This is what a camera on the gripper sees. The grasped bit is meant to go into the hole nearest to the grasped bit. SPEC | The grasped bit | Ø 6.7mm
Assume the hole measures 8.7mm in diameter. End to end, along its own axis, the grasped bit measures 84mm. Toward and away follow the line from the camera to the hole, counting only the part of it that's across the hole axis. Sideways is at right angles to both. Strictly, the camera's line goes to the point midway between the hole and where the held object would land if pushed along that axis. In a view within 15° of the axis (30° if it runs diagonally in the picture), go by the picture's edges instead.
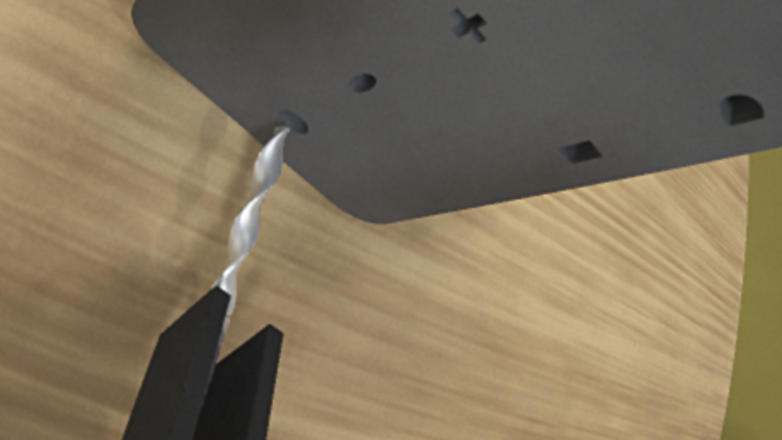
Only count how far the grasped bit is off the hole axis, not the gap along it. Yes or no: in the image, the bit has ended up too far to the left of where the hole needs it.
Yes

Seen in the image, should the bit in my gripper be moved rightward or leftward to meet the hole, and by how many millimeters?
Rightward, 1.2 mm

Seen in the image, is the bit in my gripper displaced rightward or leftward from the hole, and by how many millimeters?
Leftward, 1.2 mm

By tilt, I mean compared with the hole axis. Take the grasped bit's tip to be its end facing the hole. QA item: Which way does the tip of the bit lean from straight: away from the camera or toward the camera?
The tip leans 5° toward the camera.

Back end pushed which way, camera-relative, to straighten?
Toward the camera.

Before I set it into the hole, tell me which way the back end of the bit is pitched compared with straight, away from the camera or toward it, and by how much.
Away from the camera by 5°

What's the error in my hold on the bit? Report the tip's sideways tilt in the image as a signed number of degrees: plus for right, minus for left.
-14°

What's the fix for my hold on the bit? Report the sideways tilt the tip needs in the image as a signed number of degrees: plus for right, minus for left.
14°
